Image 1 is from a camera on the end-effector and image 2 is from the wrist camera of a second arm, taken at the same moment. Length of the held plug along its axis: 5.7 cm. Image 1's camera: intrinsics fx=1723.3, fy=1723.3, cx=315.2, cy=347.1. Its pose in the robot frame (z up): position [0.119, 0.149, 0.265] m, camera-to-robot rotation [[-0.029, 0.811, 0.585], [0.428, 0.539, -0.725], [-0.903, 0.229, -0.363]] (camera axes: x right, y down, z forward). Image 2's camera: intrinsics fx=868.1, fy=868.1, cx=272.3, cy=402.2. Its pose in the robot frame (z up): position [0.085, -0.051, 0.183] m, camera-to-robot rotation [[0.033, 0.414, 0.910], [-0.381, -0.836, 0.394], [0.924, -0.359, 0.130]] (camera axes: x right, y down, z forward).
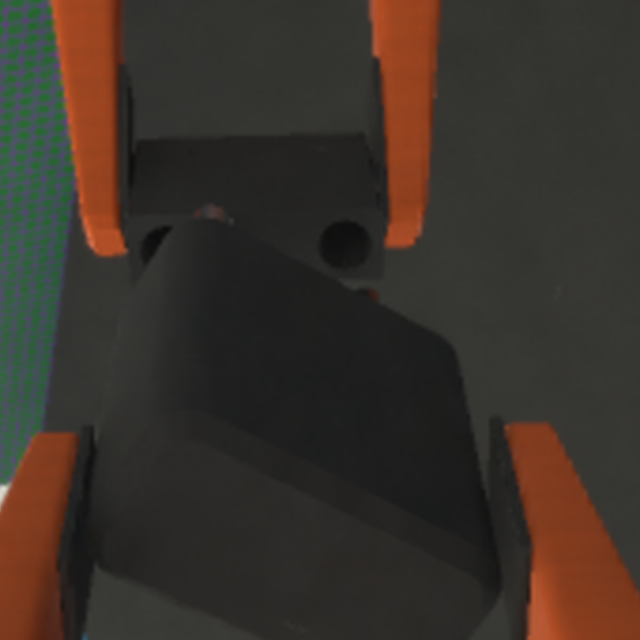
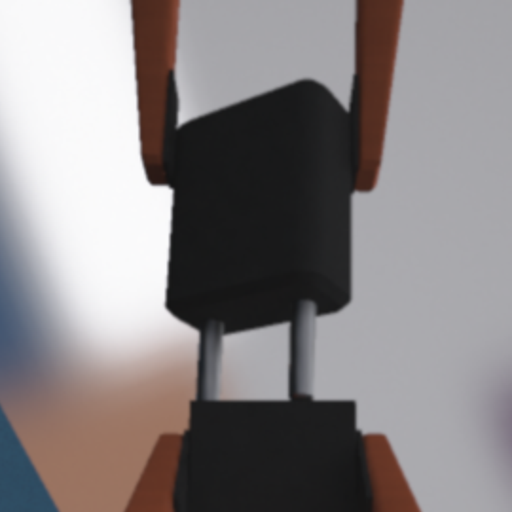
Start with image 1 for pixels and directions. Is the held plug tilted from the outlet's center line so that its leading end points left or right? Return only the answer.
right
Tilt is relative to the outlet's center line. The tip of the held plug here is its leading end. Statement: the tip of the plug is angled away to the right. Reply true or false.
true
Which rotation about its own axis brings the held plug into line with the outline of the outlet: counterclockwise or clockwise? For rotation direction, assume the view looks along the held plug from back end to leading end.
counterclockwise
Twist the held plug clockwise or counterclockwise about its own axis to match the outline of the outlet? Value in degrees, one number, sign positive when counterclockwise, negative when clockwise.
+31.5
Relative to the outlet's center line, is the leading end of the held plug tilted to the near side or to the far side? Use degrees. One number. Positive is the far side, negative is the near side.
-1.4
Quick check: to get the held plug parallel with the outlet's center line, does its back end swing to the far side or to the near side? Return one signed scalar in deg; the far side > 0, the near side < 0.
-1.4
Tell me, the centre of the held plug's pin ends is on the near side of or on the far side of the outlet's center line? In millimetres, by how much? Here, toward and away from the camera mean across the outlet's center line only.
far side, 2 mm
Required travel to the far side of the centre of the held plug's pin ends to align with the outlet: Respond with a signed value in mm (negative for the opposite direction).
-2
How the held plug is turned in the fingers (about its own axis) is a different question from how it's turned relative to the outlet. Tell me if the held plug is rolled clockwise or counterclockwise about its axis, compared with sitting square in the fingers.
clockwise
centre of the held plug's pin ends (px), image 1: [289, 263]
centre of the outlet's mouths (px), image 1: [256, 248]
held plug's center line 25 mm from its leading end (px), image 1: [291, 376]
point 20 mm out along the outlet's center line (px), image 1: [260, 330]
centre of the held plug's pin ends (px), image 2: [252, 407]
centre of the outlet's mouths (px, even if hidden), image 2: [272, 406]
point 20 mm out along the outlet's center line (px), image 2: [272, 295]
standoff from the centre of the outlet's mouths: 0 mm
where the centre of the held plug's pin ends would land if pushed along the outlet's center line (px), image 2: [252, 409]
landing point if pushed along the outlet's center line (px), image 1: [288, 262]
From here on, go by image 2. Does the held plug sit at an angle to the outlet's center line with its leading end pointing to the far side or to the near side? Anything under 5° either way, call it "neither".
neither
